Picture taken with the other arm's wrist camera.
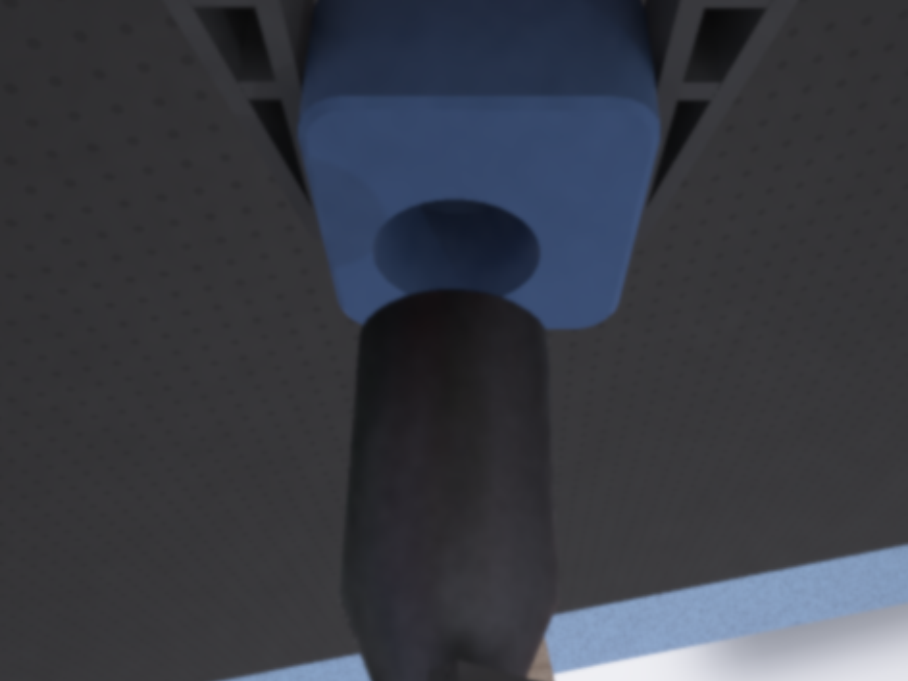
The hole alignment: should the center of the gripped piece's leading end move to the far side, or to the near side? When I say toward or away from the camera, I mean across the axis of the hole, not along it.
far side
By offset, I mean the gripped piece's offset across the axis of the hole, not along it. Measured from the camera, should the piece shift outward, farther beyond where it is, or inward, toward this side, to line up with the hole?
Outward
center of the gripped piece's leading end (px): [454, 341]
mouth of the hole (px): [456, 256]
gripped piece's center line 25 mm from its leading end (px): [448, 623]
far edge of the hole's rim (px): [455, 304]
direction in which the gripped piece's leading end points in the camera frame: [0.01, -0.89, 0.45]
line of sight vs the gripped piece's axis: 57.5°
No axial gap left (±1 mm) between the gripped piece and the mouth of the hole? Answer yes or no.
no
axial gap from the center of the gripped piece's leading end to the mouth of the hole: 16 mm
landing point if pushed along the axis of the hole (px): [456, 198]
